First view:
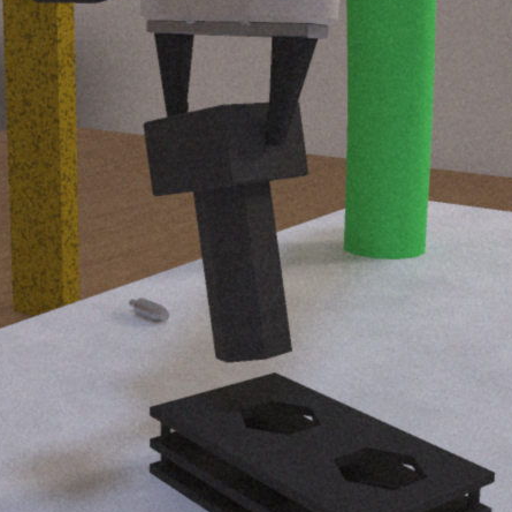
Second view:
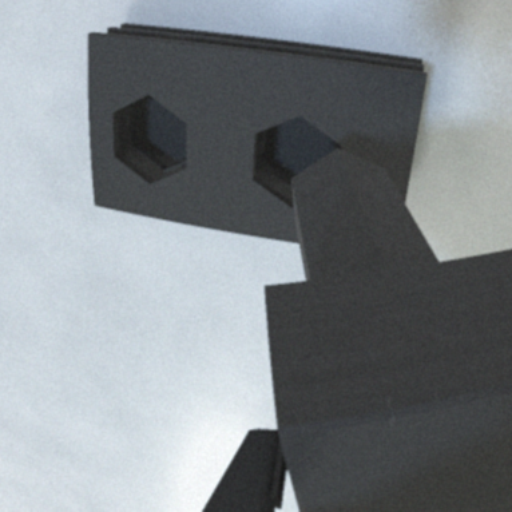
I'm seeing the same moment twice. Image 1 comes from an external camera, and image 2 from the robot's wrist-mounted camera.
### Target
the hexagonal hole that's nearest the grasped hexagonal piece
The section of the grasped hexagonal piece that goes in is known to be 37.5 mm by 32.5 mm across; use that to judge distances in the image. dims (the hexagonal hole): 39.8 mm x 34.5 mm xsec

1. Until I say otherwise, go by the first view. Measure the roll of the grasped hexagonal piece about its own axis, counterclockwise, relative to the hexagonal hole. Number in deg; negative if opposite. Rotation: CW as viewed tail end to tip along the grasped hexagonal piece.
9

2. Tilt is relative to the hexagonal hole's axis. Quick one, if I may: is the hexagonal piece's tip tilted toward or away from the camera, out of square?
Toward

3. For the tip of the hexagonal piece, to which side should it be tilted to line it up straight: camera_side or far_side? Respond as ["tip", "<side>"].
["tip", "far_side"]

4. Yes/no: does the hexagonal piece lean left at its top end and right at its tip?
yes

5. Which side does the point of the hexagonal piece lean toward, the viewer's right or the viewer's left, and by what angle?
The viewer's right, 9°

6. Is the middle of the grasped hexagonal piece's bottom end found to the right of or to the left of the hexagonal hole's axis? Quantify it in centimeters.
left, 1.3 cm

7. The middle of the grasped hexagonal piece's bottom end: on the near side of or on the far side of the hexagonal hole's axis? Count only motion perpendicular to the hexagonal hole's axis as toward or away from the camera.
far side

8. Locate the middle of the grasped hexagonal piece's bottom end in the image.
(253, 354)

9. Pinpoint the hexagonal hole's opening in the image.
(279, 417)

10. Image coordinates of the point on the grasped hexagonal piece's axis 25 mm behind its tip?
(246, 302)

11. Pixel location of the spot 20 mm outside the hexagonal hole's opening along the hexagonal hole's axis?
(280, 377)

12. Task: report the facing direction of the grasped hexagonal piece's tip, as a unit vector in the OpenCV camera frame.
[0.14, 0.99, 0.03]

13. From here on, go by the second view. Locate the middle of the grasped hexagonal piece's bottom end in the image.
(339, 197)

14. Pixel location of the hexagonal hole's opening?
(295, 163)

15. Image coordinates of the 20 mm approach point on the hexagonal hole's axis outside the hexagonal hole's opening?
(286, 183)

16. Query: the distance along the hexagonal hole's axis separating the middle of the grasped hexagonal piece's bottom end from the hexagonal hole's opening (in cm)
2.5 cm

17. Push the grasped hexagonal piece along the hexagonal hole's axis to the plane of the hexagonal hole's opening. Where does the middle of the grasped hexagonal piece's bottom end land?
(345, 170)

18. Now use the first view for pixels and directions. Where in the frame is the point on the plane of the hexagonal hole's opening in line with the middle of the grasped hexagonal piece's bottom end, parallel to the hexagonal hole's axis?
(252, 403)

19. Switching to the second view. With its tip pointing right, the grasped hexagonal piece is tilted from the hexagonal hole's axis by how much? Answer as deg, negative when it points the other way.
-14
